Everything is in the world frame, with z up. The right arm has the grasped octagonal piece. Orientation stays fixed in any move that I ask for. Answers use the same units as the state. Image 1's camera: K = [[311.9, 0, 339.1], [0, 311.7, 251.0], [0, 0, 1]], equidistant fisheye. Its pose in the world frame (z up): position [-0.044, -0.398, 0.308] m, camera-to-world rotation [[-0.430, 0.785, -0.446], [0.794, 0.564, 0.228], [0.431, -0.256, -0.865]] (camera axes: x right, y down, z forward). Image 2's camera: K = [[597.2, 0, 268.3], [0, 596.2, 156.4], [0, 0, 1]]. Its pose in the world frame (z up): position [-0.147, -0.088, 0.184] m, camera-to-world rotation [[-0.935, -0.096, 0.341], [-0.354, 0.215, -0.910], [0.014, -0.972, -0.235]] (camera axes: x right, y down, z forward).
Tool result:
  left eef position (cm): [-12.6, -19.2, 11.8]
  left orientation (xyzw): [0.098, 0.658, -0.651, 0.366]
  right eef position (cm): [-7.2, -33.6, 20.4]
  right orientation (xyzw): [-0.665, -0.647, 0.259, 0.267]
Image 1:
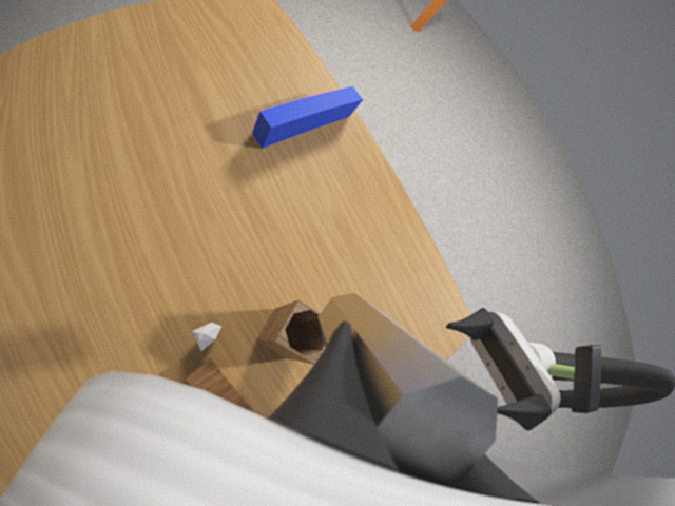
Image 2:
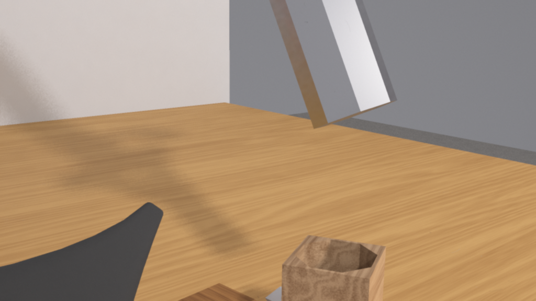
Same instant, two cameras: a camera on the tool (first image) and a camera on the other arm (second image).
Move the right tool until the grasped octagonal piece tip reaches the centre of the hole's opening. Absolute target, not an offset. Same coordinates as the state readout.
[-6.6, -33.6, 14.1]
